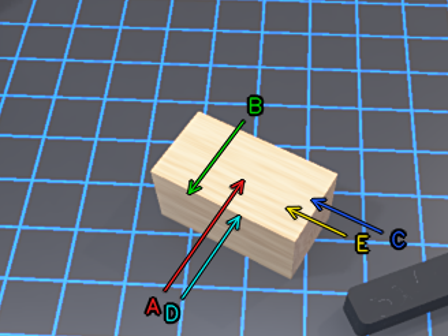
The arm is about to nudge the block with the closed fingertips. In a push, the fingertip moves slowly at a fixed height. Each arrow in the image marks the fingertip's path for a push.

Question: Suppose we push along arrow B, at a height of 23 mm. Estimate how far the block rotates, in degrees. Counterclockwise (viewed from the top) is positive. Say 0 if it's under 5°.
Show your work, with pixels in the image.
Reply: The push goes from (243, 121) to (189, 193).
In the image, it goes mostly down.
The center of mass is at (244, 195). Projected to the push's height, it's at (244, 190).
The push's line passes left of the center of mass.
Pushing down, left of the center of mass, turns it counterclockwise.
Answer: 54
